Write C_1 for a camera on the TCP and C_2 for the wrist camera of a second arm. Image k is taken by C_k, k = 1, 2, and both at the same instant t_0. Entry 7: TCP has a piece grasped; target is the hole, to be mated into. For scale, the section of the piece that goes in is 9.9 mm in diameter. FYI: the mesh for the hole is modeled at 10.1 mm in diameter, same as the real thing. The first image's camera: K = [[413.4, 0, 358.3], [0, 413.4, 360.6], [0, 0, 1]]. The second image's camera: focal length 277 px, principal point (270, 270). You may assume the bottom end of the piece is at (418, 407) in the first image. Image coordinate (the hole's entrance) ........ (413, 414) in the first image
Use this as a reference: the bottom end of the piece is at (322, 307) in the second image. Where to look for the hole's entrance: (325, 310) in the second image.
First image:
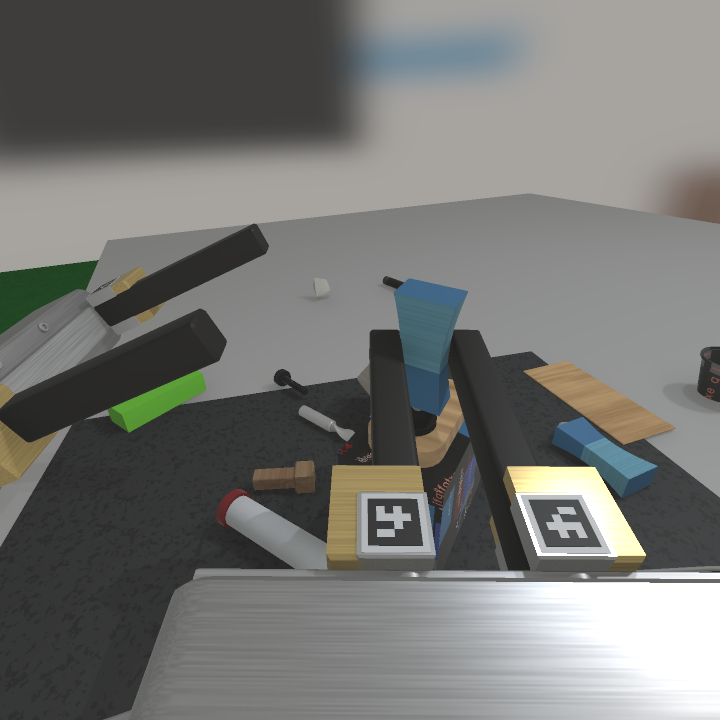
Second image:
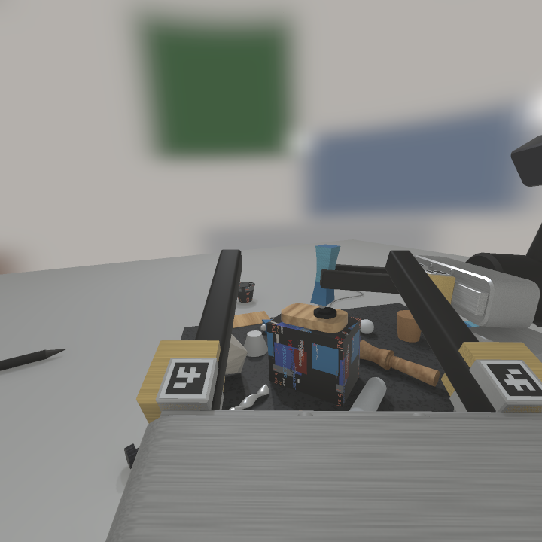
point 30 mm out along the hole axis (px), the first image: (415, 358)
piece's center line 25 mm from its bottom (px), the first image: (422, 364)
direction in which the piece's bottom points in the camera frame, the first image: [0.00, 0.81, 0.58]
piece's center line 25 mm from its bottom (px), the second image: (324, 282)
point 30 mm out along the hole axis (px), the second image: (325, 280)
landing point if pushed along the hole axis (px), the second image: (322, 309)
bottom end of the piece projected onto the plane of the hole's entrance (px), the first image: (417, 411)

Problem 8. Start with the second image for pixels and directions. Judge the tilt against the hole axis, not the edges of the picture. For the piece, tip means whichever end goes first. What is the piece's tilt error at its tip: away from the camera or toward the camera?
The tip is off by 2° toward the camera.

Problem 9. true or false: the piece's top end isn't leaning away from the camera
false

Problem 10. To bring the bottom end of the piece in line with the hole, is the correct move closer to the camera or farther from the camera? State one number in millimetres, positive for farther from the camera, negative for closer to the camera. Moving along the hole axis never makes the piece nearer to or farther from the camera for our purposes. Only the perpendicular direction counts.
-2.2

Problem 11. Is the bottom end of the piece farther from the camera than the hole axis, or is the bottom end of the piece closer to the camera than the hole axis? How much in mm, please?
2.2 mm farther

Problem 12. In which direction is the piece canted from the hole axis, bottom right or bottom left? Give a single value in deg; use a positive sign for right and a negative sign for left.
-6

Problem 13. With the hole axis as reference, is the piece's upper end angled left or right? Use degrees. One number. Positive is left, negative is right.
-6
